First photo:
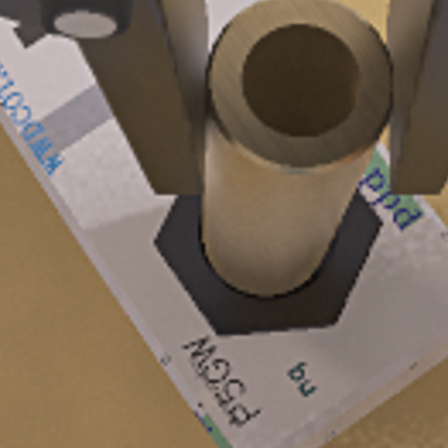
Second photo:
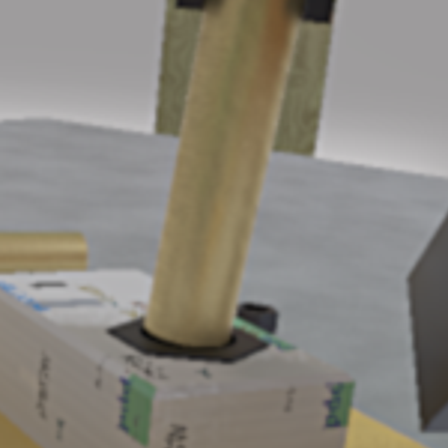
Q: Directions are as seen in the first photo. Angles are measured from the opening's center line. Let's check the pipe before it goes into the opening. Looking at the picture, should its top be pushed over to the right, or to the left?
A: Left
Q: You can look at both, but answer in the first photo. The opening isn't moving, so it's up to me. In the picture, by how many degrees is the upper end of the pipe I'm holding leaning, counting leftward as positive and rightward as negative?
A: -5°
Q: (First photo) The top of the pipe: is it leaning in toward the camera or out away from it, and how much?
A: In toward the camera, 4 degrees
